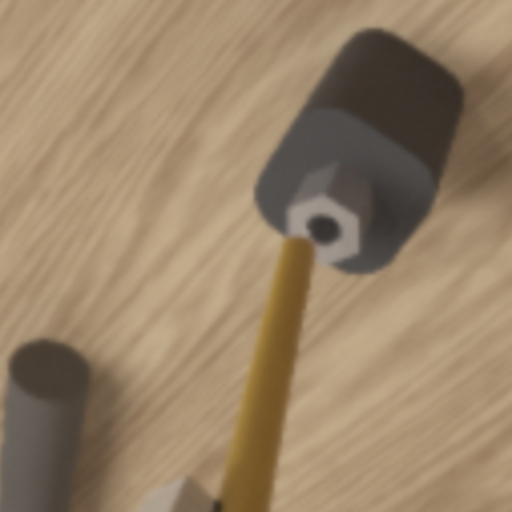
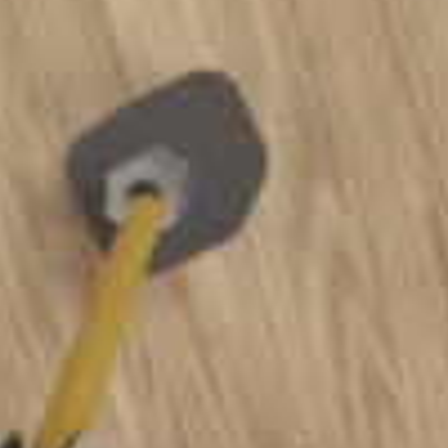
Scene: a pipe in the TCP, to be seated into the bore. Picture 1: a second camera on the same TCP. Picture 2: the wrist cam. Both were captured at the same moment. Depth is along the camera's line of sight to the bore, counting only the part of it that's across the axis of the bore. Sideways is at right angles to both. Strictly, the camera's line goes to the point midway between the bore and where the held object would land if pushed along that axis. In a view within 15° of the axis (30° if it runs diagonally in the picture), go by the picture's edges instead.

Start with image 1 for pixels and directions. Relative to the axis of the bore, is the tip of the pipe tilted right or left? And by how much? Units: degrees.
5° left

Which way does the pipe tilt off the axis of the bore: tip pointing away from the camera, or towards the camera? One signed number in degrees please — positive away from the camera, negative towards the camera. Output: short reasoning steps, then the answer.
Tip at (298, 251)
50 mm back along its center line: (261, 418)
If it were straight, that would be at (205, 452)
The difference has a component of 48.2 px towards the camera
At about 5.36 px/mm, that's 48.2 / 5.36 = 9.0 mm
Its tail end leans asin(9.0 / 50) = 10° that way, so its tip points away from the camera
Answer: 10

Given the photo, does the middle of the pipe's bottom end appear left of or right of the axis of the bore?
left

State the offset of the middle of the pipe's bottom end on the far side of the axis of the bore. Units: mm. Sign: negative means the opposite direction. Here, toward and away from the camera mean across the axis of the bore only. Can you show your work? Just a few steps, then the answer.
Image 1: tip at (298, 251), bore at (323, 231)
Image 2: tip at (146, 211), bore at (142, 198)
Let g be the gap along the axis, d the offset away from image 1's camera, and s the offset to the right in image 1
s ≈ -2.4 mm
In image 1 it looks 4.9 mm out along the axis: 0.56 g + 0.83 d + 0.01 s = 4.9
In image 2 it looks 1.9 mm across the axis (right is positive): -0.97 d - 0.23 s = 1.9
Solving: g = 10.9 mm, d = -1.4 mm
Answer: -1.4
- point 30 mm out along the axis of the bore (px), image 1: (278, 330)
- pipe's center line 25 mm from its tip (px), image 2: (118, 282)
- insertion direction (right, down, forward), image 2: [-0.02, -0.34, 0.94]
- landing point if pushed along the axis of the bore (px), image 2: (158, 197)
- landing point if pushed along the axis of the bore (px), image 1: (314, 219)
